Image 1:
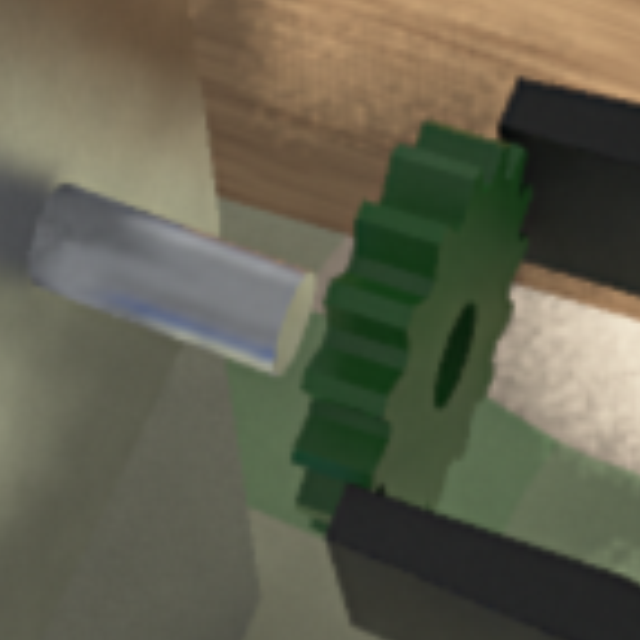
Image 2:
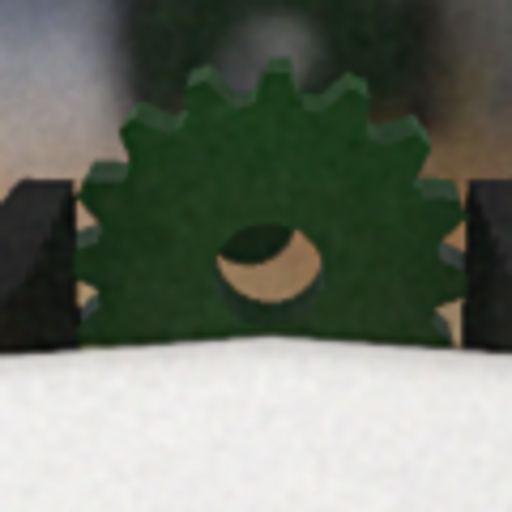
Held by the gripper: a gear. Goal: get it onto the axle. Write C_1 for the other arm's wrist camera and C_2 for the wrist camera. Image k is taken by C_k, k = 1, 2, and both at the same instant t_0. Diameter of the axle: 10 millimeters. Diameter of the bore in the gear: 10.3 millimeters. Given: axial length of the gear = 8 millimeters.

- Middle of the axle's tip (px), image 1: [294, 324]
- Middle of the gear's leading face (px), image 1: [378, 330]
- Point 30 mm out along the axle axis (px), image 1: [596, 436]
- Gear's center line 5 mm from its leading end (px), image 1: [428, 347]
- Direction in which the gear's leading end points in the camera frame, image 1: [-0.92, -0.35, 0.19]
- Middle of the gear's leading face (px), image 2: [269, 251]
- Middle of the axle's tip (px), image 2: [247, 221]
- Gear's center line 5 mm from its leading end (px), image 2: [268, 267]
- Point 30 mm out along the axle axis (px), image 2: [238, 354]
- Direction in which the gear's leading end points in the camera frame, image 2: [0.02, -0.23, 0.97]
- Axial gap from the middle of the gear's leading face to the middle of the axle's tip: 7.5 mm
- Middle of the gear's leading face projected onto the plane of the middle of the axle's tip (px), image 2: [270, 222]
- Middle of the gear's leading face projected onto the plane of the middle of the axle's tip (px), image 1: [304, 303]
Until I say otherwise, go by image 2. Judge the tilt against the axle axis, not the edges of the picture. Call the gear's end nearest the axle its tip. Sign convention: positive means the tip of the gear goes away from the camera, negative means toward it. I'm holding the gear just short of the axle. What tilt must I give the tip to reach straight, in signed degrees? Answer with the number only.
-5.9
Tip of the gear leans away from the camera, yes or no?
Yes
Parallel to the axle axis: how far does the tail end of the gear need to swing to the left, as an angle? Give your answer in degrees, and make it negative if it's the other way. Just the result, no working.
-0.9
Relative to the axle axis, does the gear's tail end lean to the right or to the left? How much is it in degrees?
0.9° left
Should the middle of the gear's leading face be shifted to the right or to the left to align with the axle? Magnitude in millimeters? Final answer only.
2.4 mm left
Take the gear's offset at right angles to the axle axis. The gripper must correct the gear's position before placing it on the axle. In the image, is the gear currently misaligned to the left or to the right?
To the right
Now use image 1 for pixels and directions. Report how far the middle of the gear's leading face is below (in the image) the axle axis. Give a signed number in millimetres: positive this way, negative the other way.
-2.1
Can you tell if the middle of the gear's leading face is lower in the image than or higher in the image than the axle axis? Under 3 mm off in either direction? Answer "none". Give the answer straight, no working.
none
